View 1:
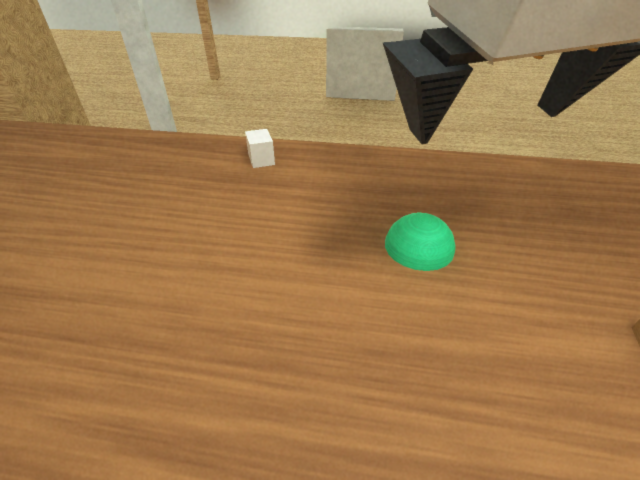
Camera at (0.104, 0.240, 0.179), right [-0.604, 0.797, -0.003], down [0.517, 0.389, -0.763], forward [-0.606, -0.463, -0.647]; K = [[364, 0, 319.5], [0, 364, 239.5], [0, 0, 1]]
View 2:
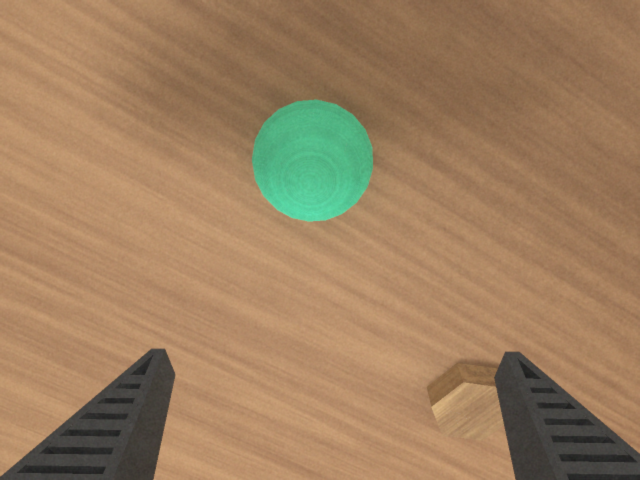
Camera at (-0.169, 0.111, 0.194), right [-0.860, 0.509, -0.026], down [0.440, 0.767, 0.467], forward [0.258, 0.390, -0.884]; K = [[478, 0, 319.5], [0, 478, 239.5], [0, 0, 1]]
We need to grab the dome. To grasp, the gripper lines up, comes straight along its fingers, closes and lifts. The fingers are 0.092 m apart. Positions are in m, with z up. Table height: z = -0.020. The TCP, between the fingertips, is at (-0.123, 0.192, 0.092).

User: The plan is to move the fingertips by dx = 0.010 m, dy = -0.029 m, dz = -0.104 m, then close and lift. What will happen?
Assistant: It's held firmly, and lifts cleanly.
